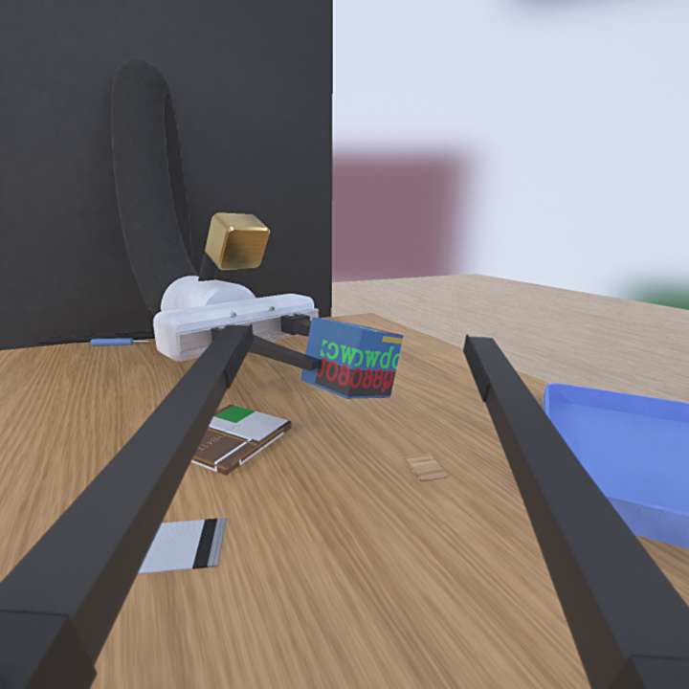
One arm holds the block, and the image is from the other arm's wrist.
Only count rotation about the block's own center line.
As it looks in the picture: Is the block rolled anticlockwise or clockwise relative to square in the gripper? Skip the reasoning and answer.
clockwise

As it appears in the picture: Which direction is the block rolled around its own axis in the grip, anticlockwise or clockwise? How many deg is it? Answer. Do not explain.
clockwise, 16°

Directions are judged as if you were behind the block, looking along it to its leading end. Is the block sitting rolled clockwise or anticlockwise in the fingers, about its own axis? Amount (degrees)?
anticlockwise, 16°
